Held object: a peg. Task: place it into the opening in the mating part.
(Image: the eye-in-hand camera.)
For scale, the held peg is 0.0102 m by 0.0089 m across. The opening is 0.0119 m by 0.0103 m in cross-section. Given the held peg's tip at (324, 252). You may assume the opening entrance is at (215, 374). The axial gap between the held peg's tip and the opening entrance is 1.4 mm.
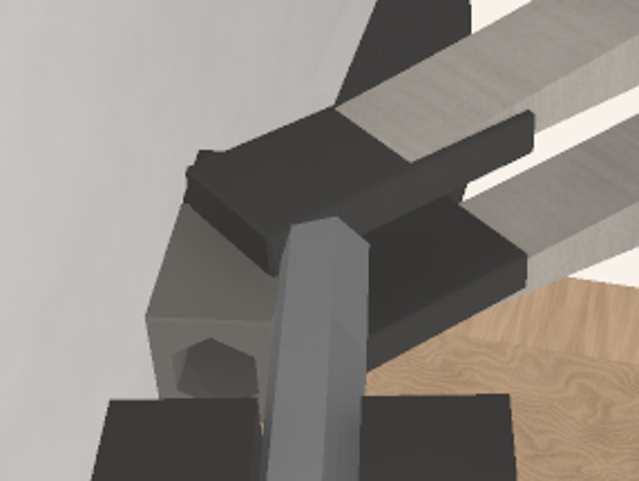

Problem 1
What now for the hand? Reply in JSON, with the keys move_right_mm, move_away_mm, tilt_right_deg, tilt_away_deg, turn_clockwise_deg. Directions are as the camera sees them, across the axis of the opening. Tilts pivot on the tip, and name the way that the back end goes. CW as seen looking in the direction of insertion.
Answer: {"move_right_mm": -9.3, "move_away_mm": 23.5, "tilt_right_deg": -4, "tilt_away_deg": 3, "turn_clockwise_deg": -18}
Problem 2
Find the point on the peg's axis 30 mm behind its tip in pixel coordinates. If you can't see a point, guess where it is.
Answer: (312, 439)
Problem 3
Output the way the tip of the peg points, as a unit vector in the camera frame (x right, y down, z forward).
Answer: [-0.01, -0.63, 0.78]
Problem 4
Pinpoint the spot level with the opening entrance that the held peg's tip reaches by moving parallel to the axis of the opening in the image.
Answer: (326, 244)
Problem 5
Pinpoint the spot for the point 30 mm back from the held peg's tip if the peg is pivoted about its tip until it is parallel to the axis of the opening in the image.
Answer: (288, 446)
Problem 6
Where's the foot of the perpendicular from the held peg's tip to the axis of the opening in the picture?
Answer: (213, 382)
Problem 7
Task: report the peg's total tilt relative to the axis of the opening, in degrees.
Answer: 5°
